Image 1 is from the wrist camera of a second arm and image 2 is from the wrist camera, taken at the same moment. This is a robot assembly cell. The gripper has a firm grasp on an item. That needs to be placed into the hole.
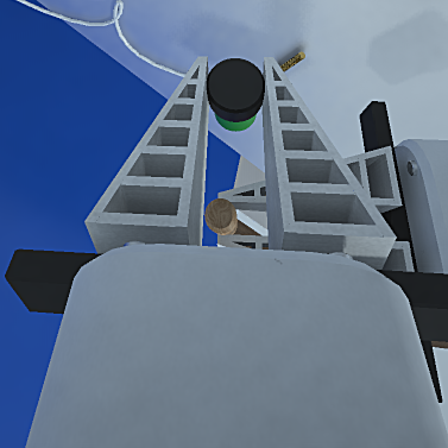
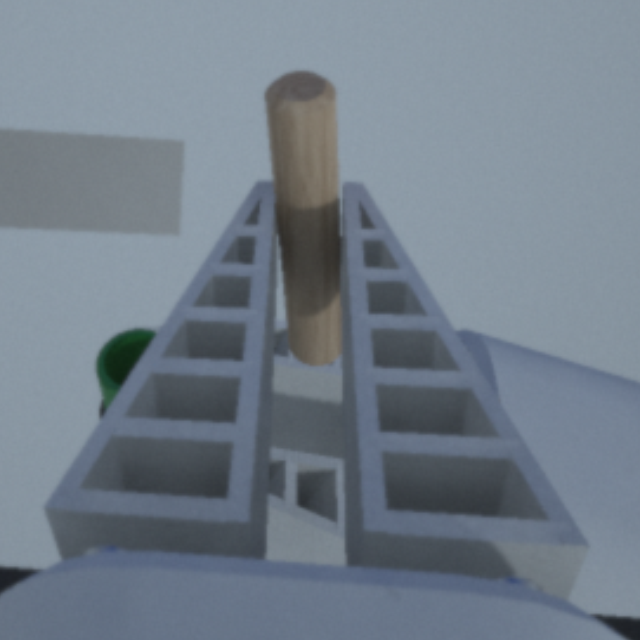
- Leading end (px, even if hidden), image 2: (316, 347)
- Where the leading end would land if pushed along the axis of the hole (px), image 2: (316, 348)
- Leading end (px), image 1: (220, 215)
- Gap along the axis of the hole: 0 mm
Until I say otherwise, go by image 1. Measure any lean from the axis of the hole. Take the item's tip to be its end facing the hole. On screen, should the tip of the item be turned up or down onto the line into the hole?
up
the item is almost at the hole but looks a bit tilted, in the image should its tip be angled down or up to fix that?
its tip should be angled up.
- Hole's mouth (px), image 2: (134, 359)
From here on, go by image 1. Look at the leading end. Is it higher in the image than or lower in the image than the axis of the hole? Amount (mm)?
Lower, 33 mm
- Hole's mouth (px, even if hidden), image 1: (235, 110)
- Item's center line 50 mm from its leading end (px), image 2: (303, 140)
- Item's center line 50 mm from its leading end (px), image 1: (225, 223)
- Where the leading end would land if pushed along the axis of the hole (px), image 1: (220, 215)
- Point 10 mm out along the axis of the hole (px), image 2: (128, 326)
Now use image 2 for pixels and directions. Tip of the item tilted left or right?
Right
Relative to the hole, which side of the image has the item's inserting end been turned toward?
Right
